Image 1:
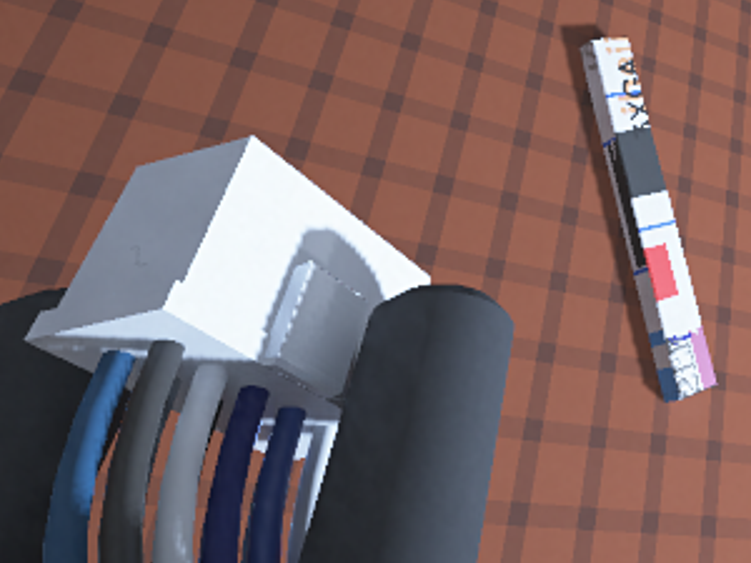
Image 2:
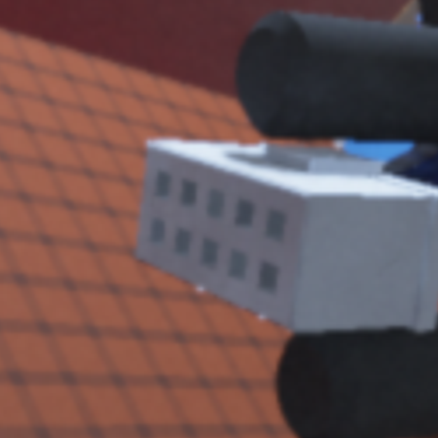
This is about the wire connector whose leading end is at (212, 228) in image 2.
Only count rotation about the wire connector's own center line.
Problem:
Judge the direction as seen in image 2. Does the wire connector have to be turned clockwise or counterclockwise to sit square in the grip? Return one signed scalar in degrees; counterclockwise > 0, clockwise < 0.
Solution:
23.8
